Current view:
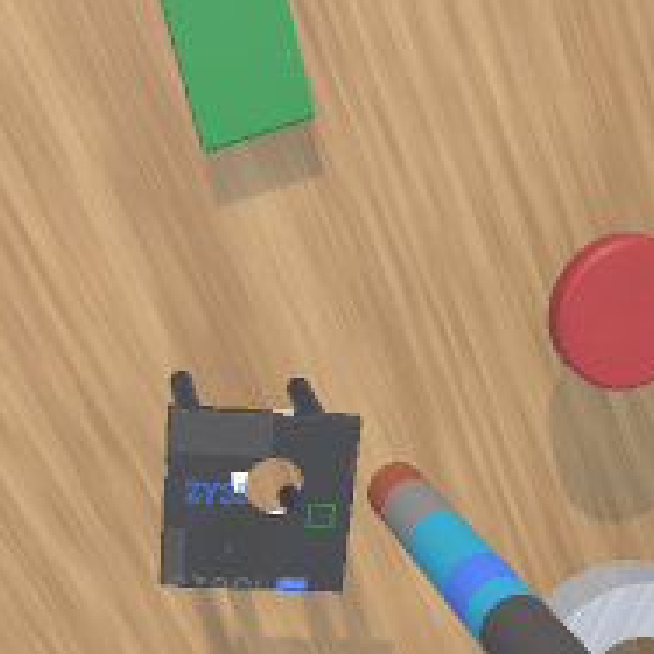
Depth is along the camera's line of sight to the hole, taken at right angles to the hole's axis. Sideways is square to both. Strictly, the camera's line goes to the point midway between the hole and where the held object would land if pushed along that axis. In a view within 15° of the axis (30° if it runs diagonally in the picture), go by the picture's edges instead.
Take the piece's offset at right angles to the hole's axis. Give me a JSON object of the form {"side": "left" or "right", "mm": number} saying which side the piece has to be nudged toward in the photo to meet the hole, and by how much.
{"side": "left", "mm": 19.6}
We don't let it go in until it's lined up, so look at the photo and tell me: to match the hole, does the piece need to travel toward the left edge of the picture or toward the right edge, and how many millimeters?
Toward the left edge, 19.6 mm
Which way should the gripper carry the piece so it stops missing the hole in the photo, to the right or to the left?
It should carry it to the left.
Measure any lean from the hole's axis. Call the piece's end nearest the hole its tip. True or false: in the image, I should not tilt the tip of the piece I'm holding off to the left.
True
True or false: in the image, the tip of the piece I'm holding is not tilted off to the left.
False
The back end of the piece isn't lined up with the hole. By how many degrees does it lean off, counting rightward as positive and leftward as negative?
+3°
